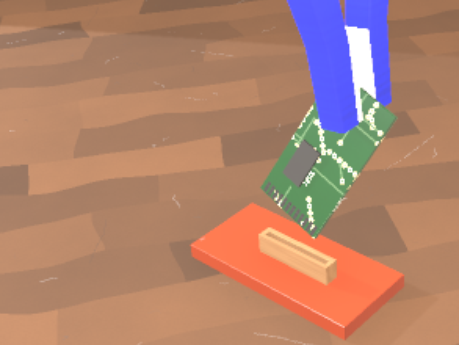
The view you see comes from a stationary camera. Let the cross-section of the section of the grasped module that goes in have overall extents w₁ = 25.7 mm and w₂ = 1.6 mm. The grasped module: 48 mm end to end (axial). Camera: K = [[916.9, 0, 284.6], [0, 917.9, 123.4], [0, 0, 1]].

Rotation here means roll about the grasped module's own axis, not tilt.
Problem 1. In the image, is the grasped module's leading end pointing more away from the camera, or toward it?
away

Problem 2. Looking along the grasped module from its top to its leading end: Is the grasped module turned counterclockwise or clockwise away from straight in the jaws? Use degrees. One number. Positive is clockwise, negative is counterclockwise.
5.2

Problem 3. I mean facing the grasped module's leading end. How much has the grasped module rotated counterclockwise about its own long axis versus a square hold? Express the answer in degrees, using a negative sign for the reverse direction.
5.2
